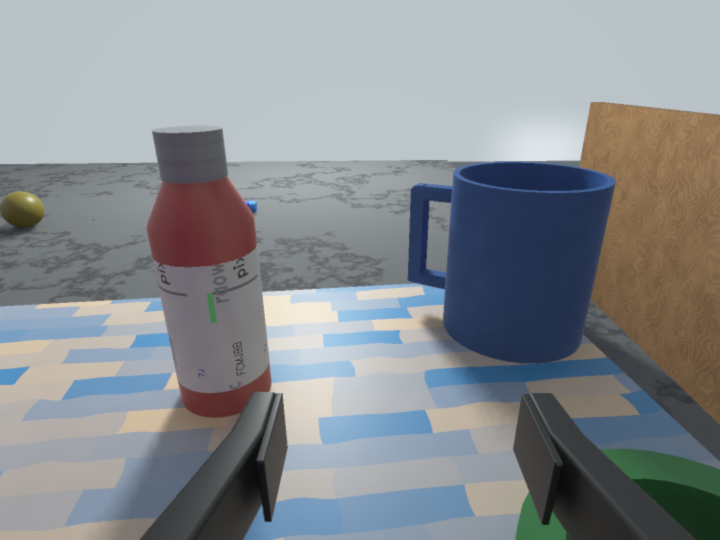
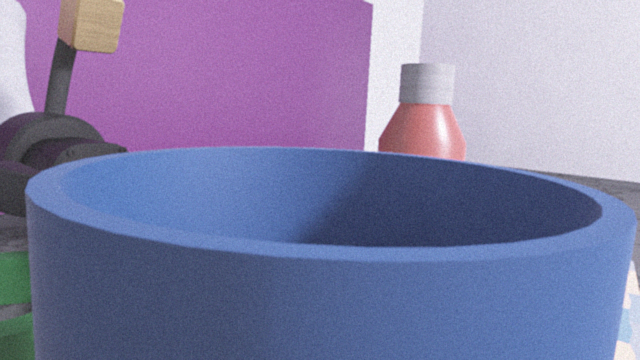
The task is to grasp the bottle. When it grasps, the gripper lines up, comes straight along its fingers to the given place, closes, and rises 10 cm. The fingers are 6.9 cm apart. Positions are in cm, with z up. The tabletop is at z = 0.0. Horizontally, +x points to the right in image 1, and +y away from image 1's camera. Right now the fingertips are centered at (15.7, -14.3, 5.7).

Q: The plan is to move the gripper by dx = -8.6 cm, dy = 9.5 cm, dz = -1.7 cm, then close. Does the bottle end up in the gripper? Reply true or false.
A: true

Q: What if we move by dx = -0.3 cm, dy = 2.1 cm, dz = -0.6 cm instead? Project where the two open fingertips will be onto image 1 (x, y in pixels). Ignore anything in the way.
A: (287, 390) and (486, 391)

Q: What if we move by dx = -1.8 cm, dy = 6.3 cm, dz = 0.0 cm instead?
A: (265, 317) and (426, 317)

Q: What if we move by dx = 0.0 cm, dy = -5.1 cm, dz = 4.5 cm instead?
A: (215, 421) and (659, 423)
